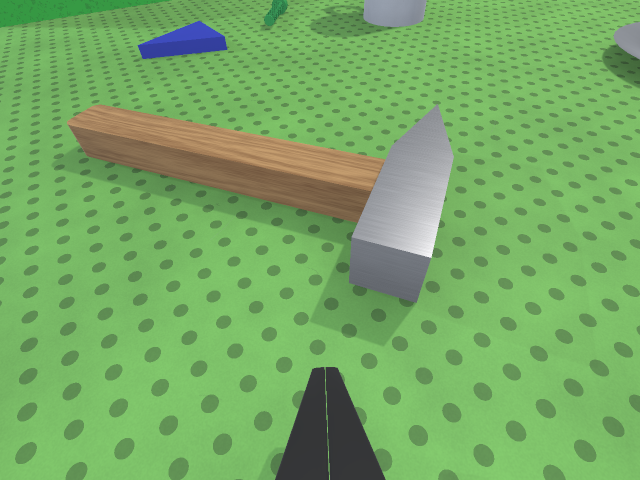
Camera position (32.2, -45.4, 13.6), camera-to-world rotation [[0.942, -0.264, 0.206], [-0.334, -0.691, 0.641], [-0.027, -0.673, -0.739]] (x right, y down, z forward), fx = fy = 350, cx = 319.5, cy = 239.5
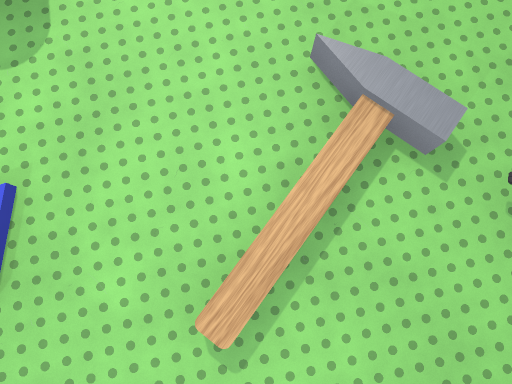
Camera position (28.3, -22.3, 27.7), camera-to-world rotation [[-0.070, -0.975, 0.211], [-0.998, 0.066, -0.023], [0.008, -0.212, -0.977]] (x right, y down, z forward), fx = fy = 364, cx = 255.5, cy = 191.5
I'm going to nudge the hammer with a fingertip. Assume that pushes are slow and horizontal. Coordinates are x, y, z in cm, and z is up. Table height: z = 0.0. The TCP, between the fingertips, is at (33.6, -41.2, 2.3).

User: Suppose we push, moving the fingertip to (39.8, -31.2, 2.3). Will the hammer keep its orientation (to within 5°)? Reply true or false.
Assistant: false
